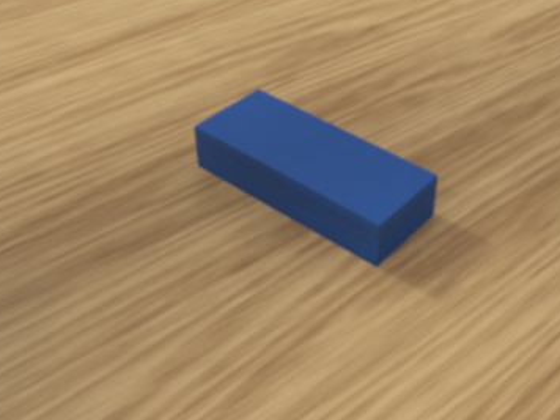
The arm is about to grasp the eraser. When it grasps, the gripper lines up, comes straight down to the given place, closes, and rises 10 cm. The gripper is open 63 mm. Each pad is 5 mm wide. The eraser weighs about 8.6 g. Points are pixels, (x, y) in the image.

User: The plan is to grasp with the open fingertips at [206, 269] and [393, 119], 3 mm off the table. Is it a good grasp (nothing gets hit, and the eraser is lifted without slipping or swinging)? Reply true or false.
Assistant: true
